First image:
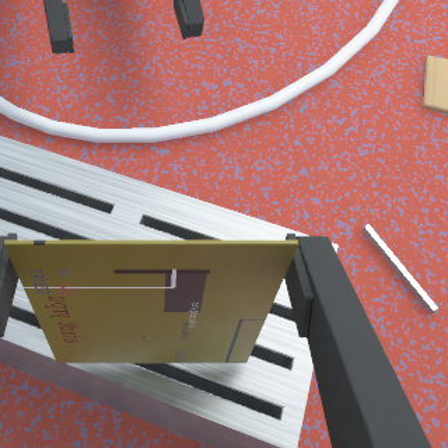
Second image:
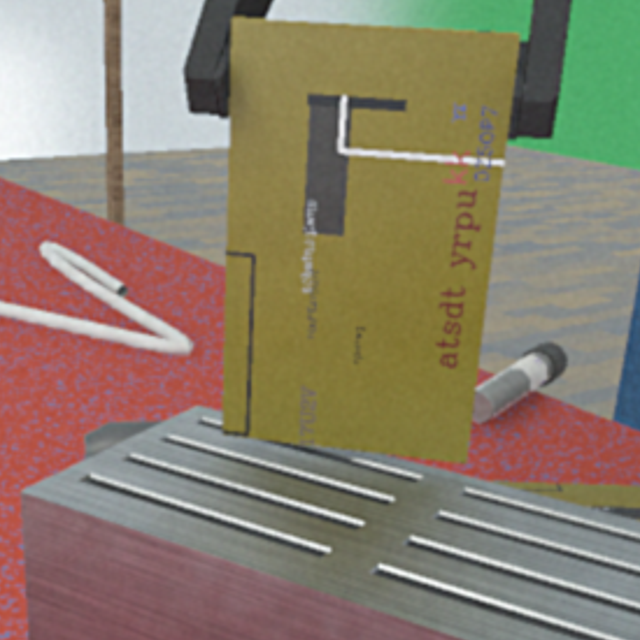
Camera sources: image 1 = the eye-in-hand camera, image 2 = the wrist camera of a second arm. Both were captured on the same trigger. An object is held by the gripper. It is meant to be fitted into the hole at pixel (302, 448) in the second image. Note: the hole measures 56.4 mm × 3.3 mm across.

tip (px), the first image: (151, 361)
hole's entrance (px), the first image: (184, 376)
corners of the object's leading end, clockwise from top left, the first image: (62, 359), (241, 359), (241, 363), (61, 363)
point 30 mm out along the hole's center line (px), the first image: (188, 348)
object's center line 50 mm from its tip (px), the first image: (151, 305)
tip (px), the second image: (342, 448)
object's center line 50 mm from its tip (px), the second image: (359, 219)
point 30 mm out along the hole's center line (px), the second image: (310, 318)
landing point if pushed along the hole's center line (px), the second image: (341, 459)
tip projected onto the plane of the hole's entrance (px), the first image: (151, 363)
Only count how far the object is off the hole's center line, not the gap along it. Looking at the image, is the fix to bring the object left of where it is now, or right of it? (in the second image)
The fix is to bring it left.
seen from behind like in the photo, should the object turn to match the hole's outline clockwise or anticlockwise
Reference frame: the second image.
clockwise
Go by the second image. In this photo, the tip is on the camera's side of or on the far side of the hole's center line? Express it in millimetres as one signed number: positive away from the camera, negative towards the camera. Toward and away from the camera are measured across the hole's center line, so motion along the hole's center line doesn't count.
-4.7
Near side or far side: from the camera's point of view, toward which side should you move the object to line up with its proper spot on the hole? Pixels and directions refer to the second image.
Far side
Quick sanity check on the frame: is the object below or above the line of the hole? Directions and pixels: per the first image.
Above
